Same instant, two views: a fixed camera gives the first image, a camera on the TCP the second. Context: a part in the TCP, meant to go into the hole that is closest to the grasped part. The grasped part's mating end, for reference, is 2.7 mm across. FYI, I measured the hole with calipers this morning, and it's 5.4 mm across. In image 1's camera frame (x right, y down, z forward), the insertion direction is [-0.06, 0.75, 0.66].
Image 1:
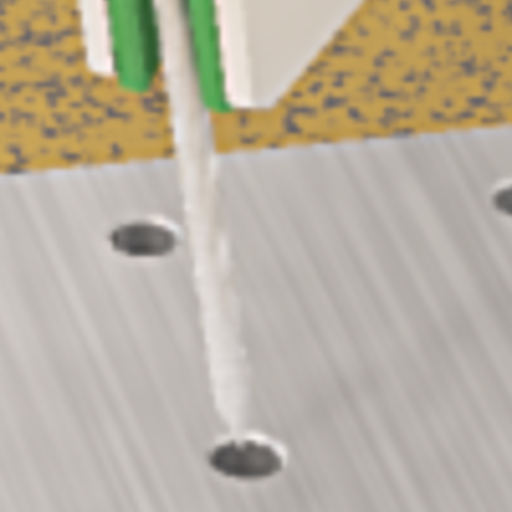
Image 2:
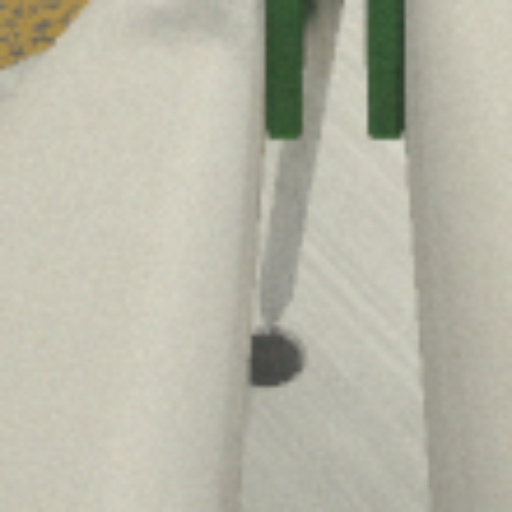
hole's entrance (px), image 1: x=246, y=455
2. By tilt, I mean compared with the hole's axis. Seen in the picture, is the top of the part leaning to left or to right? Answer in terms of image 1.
left
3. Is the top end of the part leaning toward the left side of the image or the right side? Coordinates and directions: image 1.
Left side
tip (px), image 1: x=240, y=447
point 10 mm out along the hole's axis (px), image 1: x=251, y=341
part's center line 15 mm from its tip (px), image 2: x=292, y=187
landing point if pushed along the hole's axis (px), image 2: x=268, y=344
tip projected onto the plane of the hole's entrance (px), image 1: x=239, y=463
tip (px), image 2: x=268, y=333
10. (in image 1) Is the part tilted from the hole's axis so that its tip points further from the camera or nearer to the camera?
further
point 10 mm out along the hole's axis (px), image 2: x=264, y=268
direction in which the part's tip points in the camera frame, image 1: [0.10, 0.73, 0.68]
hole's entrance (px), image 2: x=266, y=356
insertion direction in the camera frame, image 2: [0.00, 0.79, 0.62]
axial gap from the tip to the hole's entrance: 1.4 mm
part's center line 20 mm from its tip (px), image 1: x=206, y=220
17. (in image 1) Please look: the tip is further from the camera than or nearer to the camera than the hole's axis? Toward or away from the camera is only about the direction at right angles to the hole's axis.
nearer
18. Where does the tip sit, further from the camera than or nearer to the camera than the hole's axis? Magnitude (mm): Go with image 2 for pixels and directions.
1.1 mm further
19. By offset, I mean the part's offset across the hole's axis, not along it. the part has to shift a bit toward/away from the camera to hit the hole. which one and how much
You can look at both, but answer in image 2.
toward, 1.1 mm
